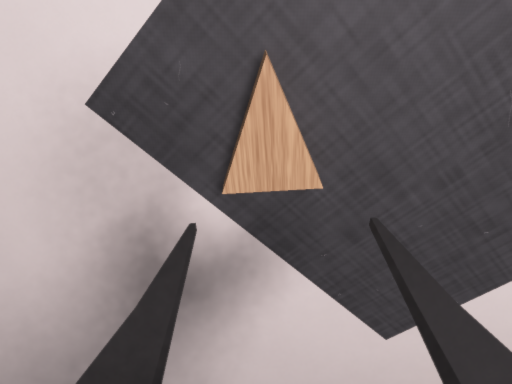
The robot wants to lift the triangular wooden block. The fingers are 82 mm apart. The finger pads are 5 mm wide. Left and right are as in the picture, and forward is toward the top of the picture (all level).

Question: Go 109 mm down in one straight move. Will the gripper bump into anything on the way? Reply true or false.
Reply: true
